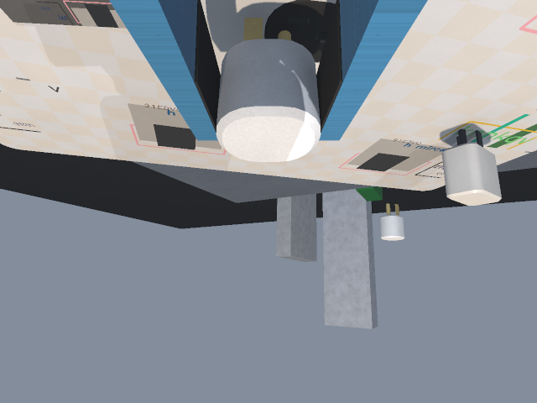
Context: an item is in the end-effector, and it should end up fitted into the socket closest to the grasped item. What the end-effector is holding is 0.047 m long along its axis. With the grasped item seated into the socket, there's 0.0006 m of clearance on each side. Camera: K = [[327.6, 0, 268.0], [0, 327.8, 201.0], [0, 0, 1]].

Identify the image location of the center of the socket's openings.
x=308, y=35
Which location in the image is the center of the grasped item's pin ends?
x=268, y=35
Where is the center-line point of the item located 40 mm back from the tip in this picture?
x=268, y=123
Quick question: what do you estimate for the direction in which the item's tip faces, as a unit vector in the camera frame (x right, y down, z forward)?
[0.00, -0.90, 0.43]
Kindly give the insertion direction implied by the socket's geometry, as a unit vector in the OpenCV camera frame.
[0.03, -0.97, 0.25]
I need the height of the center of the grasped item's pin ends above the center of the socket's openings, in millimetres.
1.4 mm
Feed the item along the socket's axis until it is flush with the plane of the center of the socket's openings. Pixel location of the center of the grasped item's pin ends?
x=268, y=32
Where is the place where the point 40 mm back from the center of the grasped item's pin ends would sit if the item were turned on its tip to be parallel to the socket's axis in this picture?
x=265, y=136
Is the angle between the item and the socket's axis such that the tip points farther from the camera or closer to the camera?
Farther
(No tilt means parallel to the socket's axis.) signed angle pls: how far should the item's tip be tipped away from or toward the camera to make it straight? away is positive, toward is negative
-11°
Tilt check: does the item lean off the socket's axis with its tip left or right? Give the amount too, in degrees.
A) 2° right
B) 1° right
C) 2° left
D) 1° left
C
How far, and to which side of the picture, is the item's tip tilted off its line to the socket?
2° to the left
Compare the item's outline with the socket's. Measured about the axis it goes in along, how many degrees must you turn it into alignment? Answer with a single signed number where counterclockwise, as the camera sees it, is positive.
-6 degrees
